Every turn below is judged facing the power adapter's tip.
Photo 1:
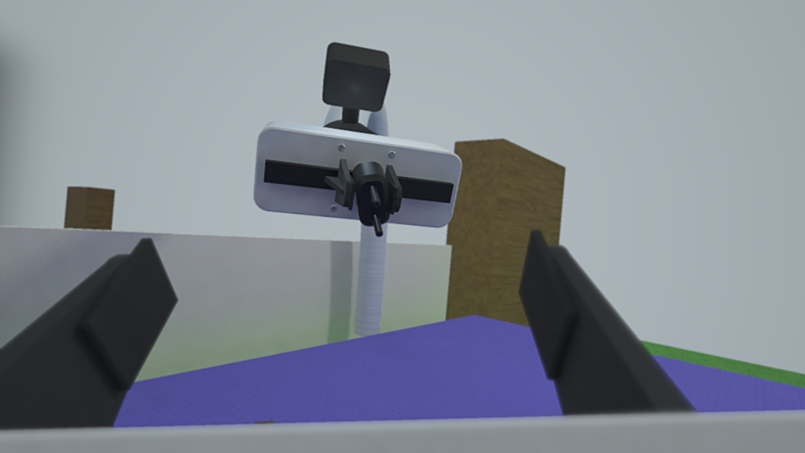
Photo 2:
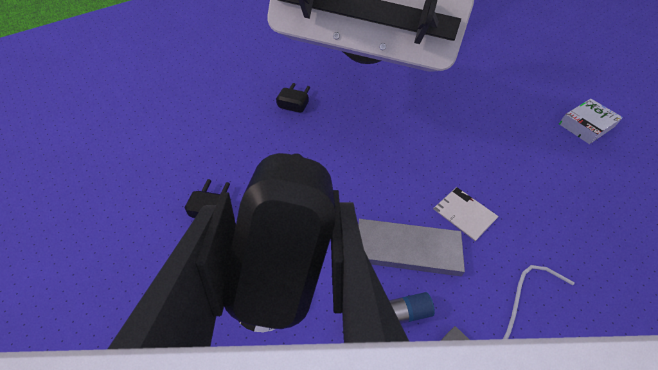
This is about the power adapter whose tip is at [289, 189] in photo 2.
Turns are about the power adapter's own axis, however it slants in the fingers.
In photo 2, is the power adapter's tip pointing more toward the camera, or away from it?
Away
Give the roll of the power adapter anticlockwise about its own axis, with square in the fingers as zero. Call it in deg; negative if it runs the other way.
16
